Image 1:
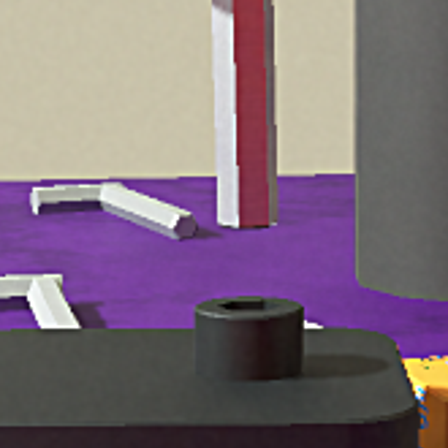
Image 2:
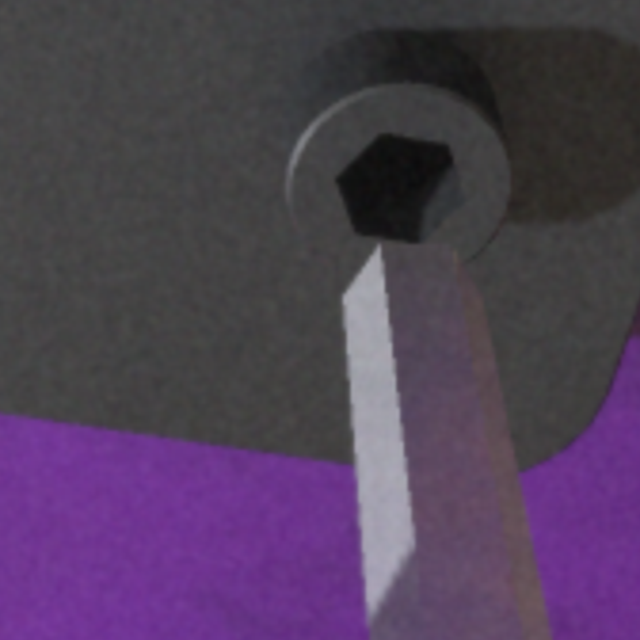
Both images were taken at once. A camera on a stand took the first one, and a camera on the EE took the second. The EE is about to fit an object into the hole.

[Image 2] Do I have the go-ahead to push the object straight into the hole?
No. Twist the object 11° clockwise, as seen from its back end. Move the object 1.0 mm closer to the camera. Then push it straight in.

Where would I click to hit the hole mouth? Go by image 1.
(249, 305)

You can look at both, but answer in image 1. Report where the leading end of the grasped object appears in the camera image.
(248, 226)

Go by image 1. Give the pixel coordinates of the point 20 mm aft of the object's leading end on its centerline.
(245, 96)

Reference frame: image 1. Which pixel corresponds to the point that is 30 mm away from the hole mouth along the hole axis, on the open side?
(248, 115)

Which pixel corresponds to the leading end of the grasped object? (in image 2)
(412, 292)

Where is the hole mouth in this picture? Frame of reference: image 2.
(400, 189)

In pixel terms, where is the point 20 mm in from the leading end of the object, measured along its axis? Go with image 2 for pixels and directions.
(436, 465)

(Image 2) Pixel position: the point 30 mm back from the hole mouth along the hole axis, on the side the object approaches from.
(442, 424)

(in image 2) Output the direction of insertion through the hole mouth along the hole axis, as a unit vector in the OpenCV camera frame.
[-0.02, -0.52, 0.86]

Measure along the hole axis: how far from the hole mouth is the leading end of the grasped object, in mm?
12.9 mm

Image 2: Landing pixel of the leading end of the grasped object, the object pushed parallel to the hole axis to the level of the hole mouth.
(396, 202)

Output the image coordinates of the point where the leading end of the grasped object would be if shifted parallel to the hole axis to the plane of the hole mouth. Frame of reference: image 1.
(248, 307)
